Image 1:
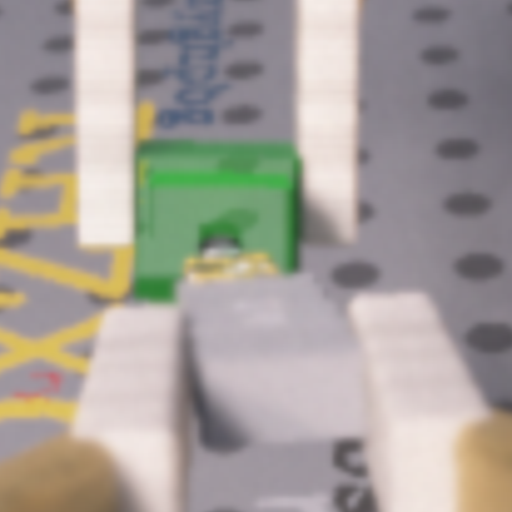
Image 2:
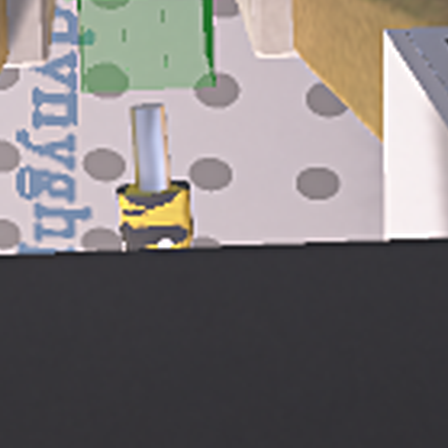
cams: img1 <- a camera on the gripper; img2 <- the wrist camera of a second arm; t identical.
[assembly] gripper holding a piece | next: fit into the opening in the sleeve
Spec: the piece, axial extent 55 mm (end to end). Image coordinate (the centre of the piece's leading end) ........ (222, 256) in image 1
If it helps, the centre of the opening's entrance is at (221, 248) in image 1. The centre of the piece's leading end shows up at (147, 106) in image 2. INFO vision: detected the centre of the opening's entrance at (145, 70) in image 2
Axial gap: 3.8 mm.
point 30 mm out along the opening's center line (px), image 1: (231, 319)
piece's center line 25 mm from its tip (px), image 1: (244, 307)
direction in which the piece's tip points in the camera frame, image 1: [-0.08, -0.05, 1.00]
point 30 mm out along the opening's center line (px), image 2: (155, 345)
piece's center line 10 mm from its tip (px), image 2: (154, 199)
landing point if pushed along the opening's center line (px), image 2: (145, 70)
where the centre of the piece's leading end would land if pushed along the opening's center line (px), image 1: (221, 248)
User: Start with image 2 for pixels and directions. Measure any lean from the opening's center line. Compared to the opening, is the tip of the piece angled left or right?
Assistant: Left.
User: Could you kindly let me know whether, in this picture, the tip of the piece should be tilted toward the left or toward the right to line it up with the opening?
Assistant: The tip should be tilted toward the right.
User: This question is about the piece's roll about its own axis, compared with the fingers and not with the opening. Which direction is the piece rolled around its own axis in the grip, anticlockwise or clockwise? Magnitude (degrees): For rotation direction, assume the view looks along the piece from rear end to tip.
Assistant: Can't tell exactly from this view: somewhere between 9° clockwise and 22° anticlockwise. I'd look again from closer, or from another side.
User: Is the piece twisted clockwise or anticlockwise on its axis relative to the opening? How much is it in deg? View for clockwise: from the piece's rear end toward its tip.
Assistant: Can't tell exactly from this view: somewhere between 11° clockwise and 20° anticlockwise. I'd look again from closer, or from another side.
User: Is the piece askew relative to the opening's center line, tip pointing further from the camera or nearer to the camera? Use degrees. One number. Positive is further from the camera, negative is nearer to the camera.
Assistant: 1
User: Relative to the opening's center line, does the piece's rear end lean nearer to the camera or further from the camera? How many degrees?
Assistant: 1° nearer
